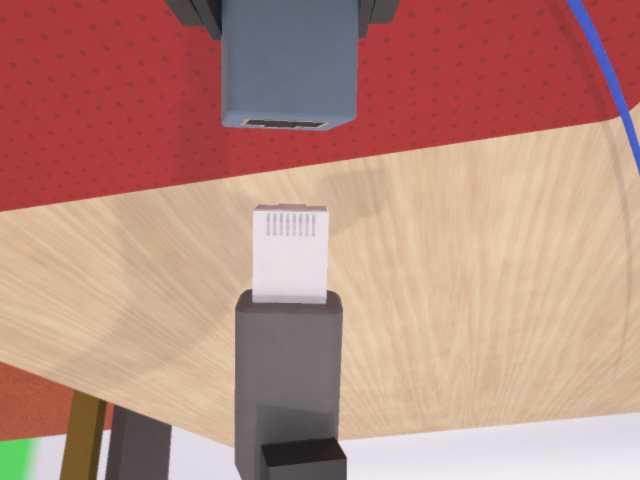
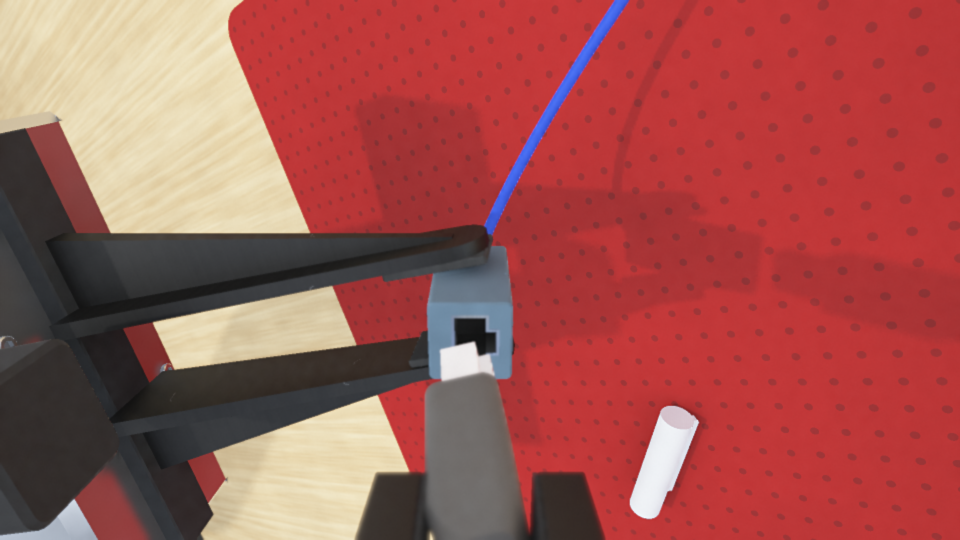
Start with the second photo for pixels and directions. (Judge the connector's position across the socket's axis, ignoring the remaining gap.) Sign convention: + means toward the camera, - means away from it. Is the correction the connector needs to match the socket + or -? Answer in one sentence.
The correction is -.

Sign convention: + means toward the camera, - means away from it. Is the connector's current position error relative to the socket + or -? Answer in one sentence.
The error is +.

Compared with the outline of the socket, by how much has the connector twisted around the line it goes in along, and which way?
Anticlockwise, 12°.

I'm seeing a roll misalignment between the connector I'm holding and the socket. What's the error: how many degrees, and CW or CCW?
12° CCW

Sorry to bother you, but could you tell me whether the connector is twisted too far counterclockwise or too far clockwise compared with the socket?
Counterclockwise

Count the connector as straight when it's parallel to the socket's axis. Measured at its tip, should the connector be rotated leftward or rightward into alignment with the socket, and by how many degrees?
Rightward, 4°

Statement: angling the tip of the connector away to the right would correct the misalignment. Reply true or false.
true

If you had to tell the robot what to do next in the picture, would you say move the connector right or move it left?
I'd say move it right.

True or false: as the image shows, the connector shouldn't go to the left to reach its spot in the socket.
True

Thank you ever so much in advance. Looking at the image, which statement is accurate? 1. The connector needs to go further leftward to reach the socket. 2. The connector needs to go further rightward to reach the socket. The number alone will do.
2
